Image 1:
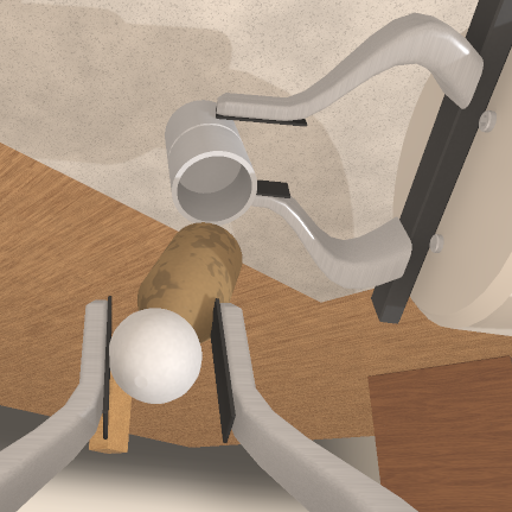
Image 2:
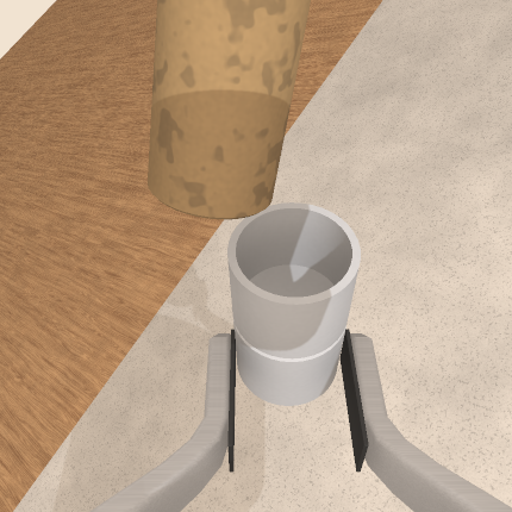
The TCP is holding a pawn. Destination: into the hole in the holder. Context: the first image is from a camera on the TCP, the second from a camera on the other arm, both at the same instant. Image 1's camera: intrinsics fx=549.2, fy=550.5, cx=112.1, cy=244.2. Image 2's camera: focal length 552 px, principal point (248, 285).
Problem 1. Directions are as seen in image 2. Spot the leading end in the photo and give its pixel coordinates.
(210, 191)
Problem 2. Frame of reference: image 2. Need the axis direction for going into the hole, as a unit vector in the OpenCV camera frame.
[0.03, 0.60, 0.80]
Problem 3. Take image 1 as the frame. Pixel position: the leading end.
(205, 256)
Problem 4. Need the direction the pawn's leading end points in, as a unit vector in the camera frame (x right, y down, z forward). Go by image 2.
[-0.15, 0.82, 0.56]
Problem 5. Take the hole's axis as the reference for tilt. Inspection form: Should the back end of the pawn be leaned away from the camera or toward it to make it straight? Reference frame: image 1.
The back end should be leaned 16° away from the camera.
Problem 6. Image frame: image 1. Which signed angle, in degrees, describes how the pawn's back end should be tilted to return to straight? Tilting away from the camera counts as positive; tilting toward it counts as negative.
+16°
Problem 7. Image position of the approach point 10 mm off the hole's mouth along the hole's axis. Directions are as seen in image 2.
(296, 203)
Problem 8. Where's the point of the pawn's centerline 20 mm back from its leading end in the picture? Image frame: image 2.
(229, 40)
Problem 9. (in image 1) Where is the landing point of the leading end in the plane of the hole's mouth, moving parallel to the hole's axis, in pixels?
(200, 231)
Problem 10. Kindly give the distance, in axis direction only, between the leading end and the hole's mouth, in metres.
0.0109 m
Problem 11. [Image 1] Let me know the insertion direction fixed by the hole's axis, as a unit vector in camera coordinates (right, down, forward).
[0.03, -0.56, 0.83]
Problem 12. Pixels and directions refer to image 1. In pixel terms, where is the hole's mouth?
(214, 190)
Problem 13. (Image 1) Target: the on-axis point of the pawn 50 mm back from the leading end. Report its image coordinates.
(144, 375)
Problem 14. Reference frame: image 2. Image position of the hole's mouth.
(293, 249)
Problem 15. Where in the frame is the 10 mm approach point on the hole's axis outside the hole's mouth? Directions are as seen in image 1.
(219, 211)
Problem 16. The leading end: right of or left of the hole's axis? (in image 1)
Left
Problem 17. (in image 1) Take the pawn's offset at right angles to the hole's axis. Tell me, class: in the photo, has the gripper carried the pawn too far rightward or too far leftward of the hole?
It has carried it too far leftward.
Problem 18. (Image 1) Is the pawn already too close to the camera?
No
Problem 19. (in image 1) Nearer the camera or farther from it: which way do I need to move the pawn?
Nearer the camera.
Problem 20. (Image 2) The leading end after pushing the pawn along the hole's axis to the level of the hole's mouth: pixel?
(216, 242)
